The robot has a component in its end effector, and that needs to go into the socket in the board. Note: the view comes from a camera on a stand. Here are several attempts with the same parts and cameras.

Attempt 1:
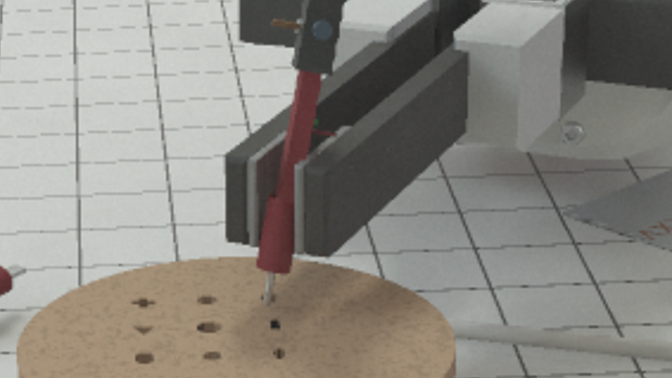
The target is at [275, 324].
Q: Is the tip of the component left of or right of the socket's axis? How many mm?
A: left, 1.5 mm
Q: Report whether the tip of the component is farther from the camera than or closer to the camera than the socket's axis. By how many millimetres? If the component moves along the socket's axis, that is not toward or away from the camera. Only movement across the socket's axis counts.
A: farther, 3.1 mm
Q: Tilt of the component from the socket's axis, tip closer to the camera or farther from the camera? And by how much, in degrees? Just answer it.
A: closer, 13°
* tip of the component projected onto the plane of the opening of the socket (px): [266, 317]

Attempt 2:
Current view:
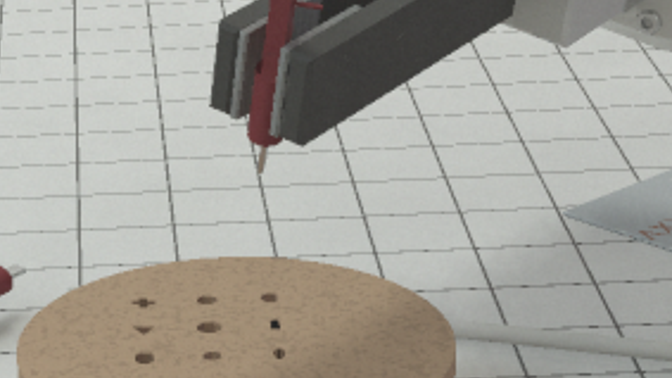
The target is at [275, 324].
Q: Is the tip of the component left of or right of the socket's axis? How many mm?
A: left, 2.1 mm
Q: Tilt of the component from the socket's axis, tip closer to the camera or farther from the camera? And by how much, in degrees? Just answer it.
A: farther, 9°
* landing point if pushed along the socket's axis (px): [263, 325]

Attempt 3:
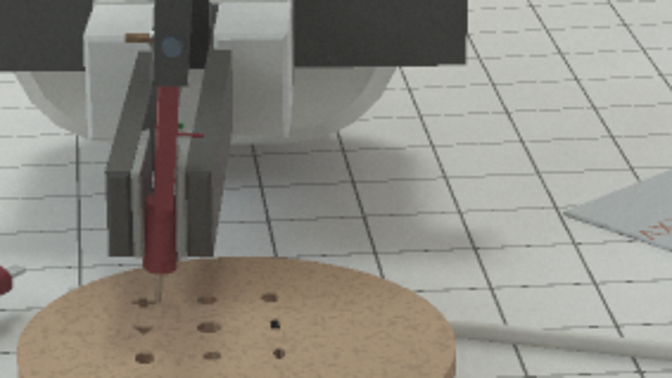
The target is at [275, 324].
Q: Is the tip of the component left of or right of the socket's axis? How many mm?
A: left, 20.5 mm
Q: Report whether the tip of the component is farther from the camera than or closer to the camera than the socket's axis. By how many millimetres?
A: farther, 11.9 mm
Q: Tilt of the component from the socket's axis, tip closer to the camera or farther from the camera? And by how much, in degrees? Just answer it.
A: closer, 1°
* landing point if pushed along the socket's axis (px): [158, 300]

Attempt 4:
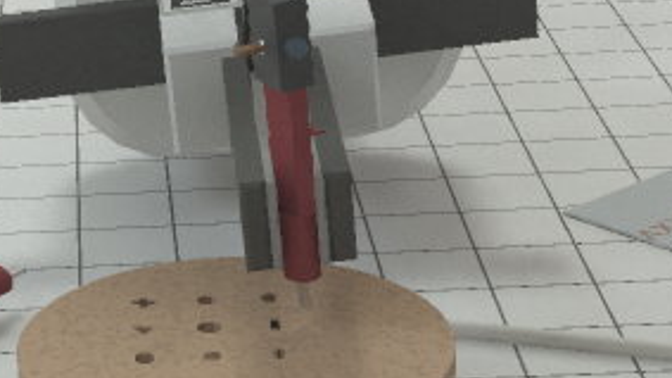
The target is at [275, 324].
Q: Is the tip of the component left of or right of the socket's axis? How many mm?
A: right, 5.3 mm
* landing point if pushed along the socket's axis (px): [305, 323]

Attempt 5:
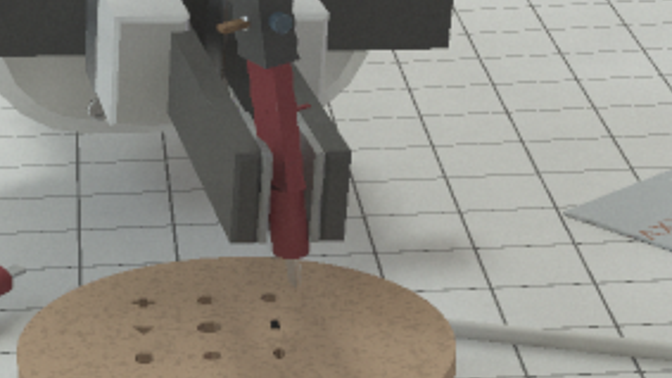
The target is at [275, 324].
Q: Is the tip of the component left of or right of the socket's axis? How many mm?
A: right, 3.5 mm
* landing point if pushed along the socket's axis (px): [295, 324]

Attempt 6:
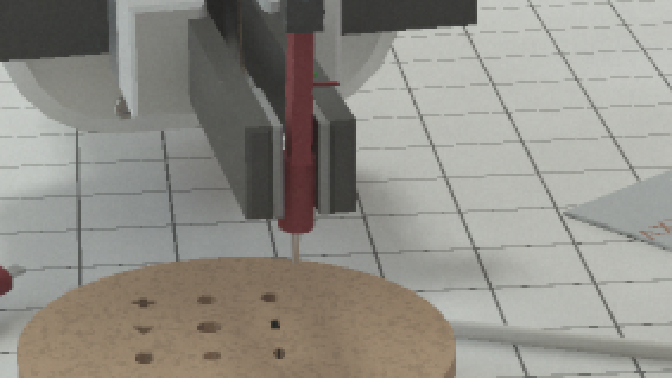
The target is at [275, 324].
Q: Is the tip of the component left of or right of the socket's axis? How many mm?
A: right, 3.5 mm
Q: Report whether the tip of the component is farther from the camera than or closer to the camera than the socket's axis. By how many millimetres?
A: closer, 3.8 mm
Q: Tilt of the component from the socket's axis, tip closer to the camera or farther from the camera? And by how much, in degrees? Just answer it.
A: closer, 1°
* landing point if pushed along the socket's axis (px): [295, 333]

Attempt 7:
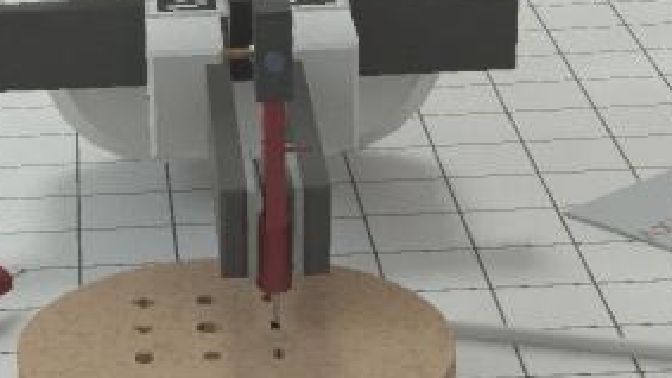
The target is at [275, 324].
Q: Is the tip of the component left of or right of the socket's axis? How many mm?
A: 0.0 mm
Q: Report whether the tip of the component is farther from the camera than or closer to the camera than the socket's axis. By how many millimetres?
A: 0.0 mm
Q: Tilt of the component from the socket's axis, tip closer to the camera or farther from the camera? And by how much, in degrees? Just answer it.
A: 0°
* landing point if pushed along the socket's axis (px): [275, 324]
